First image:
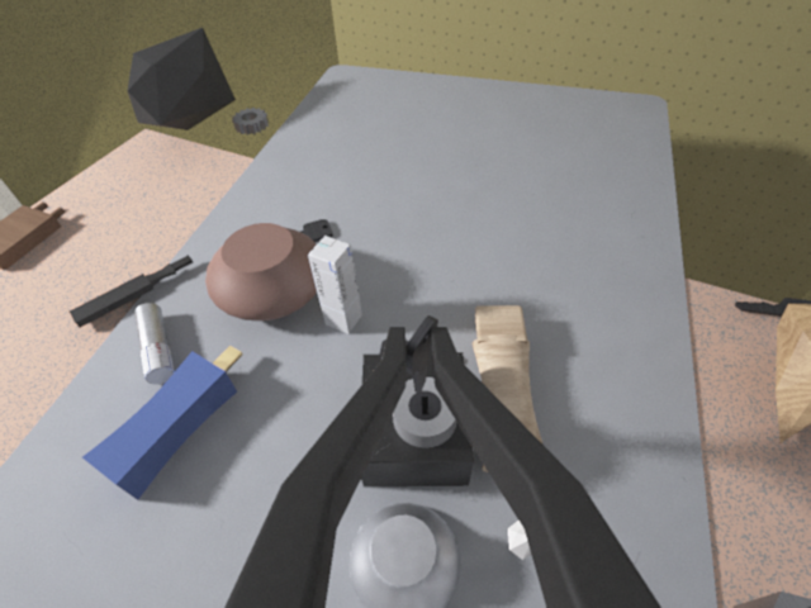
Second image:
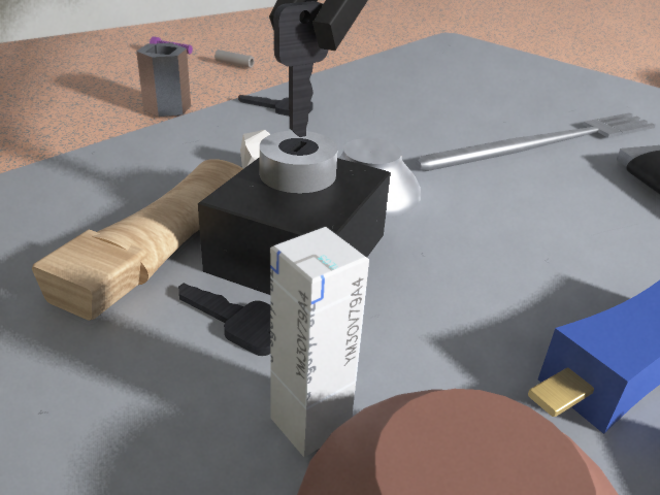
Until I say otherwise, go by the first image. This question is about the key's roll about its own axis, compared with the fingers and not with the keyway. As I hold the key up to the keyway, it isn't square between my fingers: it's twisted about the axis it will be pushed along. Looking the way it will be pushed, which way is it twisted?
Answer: Clockwise
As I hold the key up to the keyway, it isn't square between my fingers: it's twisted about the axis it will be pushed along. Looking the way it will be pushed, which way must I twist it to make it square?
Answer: Counterclockwise
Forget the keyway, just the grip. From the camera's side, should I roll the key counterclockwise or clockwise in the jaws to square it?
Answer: counterclockwise
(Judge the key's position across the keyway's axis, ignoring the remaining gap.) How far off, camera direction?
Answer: 3.5 mm too far from the camera.
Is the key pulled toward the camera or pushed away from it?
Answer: pushed
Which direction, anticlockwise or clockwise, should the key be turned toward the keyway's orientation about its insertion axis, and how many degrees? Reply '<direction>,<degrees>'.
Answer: anticlockwise,31.6
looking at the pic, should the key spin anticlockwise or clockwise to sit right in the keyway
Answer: anticlockwise
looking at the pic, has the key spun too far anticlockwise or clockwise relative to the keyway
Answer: clockwise
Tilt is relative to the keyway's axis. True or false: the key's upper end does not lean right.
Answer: false
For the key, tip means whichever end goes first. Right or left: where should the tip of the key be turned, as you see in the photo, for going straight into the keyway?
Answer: right
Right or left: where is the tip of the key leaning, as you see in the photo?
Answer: left
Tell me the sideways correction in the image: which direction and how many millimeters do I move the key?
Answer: Right, 2.8 mm
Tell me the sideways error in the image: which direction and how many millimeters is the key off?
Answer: Left, 2.8 mm
